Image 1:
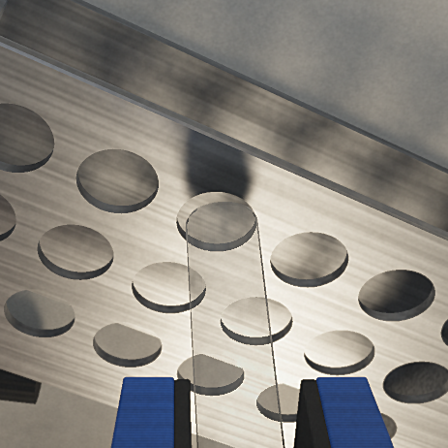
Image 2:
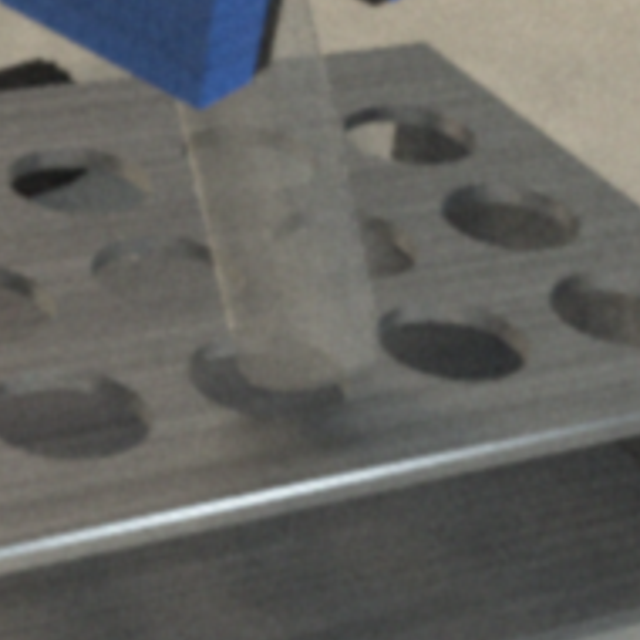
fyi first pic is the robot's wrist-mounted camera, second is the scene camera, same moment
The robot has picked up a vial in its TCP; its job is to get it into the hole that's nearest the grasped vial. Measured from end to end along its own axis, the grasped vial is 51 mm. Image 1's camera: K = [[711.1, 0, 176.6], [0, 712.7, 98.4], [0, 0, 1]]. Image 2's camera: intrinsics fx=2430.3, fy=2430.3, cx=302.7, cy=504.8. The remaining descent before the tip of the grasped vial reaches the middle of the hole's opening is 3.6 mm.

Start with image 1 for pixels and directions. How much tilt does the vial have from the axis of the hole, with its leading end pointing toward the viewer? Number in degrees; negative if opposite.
19
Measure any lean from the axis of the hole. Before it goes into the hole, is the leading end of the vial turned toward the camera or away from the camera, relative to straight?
toward
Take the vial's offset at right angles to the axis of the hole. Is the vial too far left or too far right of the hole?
right
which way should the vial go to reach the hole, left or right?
left
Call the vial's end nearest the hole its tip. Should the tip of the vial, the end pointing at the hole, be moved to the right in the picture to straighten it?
Yes
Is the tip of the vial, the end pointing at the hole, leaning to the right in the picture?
No
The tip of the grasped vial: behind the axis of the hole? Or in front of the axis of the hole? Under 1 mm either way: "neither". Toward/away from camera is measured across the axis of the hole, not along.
in front
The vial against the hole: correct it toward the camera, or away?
away
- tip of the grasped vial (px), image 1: (221, 217)
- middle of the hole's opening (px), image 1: (216, 222)
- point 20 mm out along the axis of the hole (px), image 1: (216, 311)
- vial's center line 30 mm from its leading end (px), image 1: (236, 402)
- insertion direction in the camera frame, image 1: [0.05, -0.55, 0.84]
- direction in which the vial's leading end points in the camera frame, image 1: [-0.04, -0.79, 0.61]
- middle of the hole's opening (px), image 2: (268, 375)
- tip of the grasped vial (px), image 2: (311, 362)
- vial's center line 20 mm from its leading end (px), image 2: (263, 143)
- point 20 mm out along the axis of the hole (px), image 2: (295, 169)
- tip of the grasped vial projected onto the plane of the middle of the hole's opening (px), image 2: (306, 397)
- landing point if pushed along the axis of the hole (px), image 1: (221, 203)
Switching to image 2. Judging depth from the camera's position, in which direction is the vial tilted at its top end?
Away from the camera's position
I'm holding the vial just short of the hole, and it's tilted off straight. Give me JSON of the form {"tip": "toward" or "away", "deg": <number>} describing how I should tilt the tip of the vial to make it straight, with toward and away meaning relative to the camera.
{"tip": "away", "deg": 6}
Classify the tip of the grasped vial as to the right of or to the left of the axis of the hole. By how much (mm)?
right, 3.6 mm
